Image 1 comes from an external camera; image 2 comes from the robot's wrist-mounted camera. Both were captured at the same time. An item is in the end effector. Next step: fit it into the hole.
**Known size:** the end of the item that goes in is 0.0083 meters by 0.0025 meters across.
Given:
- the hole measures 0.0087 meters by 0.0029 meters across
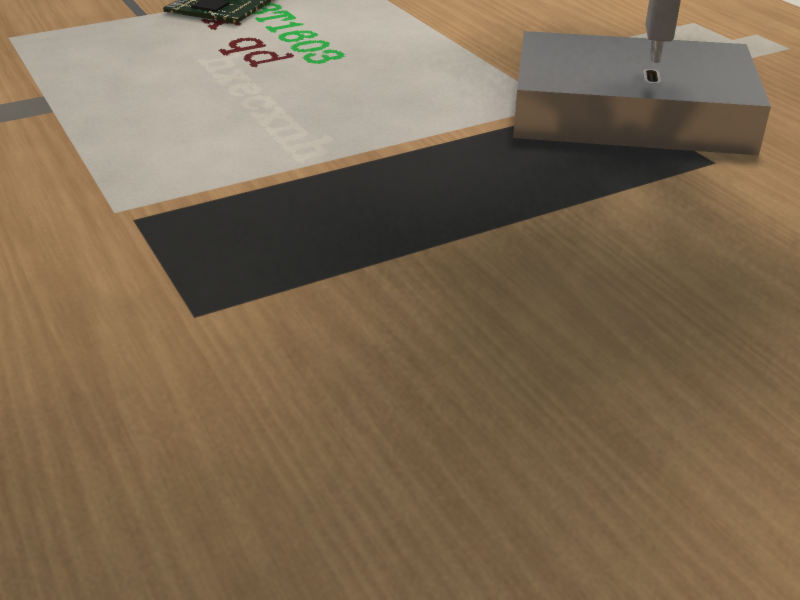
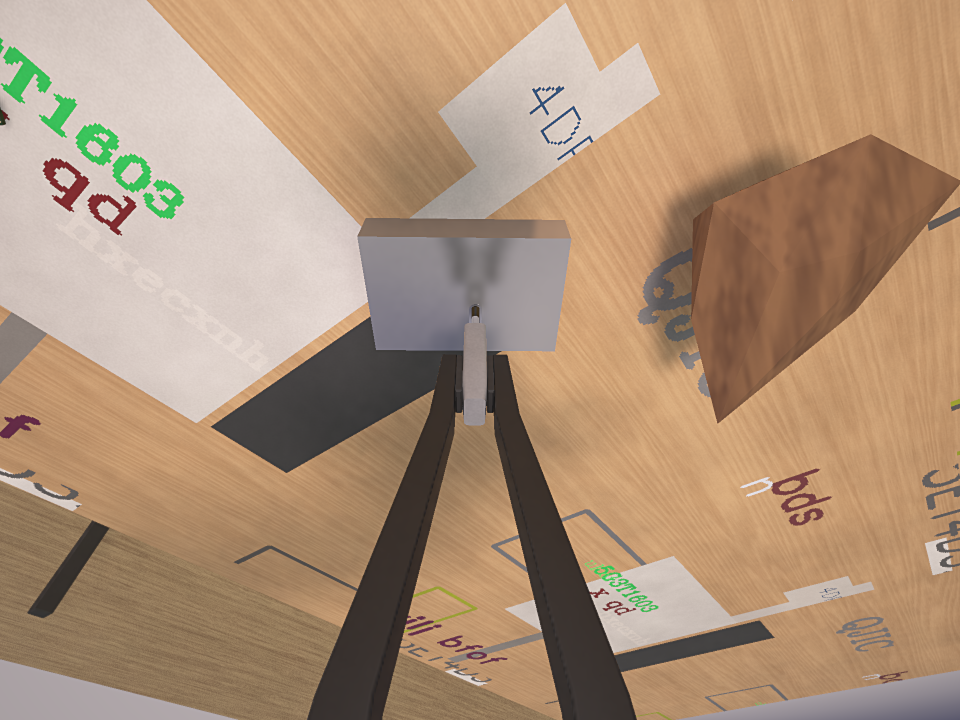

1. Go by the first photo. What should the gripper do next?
It's lined up and straight, so push it straight in.
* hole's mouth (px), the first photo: (652,76)
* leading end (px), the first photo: (655,57)
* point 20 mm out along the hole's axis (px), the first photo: (663,6)
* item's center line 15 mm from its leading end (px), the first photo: (663,4)
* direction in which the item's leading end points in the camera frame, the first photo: [-0.01, 0.81, 0.59]
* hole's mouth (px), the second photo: (475,316)
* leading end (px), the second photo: (475,325)
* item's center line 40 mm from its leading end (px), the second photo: (474,409)
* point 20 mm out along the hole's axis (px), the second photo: (475,351)
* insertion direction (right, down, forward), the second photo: [0.00, -0.64, 0.77]
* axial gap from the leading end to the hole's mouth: 5.5 mm
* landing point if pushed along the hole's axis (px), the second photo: (475,316)
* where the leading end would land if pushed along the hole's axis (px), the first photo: (651,76)
